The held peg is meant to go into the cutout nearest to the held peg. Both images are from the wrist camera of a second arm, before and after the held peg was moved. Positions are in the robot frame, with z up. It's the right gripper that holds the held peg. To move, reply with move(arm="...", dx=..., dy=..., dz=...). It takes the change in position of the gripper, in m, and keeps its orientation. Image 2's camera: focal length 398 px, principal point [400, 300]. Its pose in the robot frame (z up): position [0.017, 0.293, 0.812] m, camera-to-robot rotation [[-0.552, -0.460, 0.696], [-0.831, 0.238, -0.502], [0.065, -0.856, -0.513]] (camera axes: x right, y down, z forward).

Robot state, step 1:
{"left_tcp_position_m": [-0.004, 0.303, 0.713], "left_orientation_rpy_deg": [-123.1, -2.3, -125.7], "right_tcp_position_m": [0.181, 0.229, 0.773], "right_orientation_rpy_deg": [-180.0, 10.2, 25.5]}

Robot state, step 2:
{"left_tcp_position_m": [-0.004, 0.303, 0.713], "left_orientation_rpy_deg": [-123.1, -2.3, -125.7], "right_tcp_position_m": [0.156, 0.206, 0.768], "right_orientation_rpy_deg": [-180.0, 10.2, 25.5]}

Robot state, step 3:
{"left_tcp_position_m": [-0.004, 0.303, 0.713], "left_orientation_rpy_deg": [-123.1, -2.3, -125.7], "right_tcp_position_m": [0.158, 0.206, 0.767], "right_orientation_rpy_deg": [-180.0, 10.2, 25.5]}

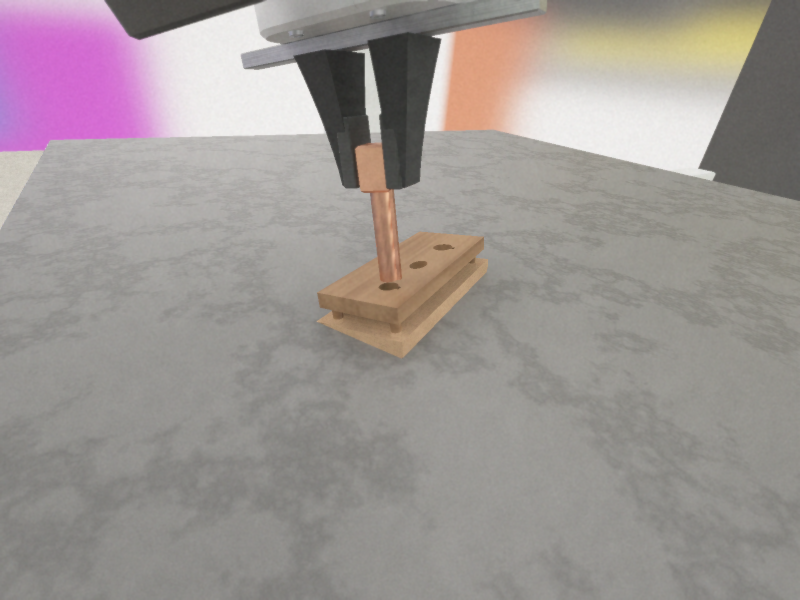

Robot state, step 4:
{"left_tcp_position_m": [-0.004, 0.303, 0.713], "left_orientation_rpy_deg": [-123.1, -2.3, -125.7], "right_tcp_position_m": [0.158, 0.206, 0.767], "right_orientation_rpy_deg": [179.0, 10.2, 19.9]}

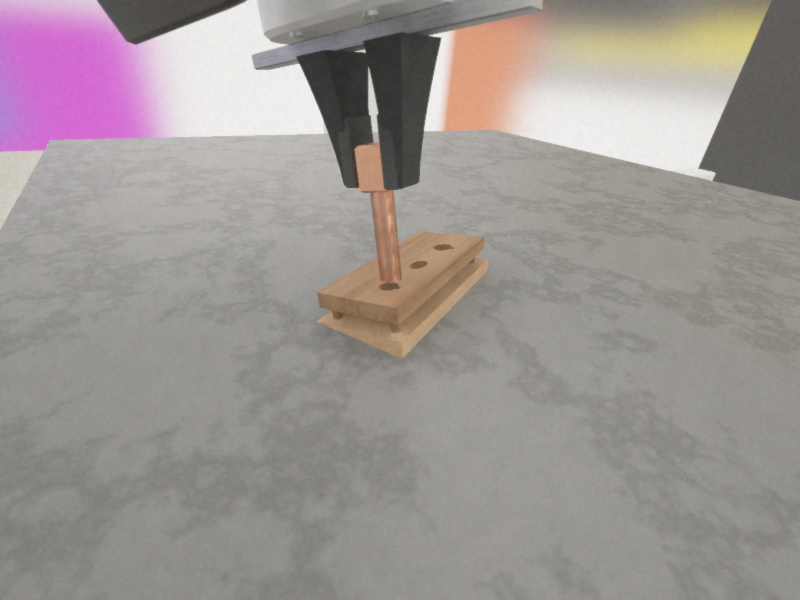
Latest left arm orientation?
[-123.1, -2.3, -125.7]
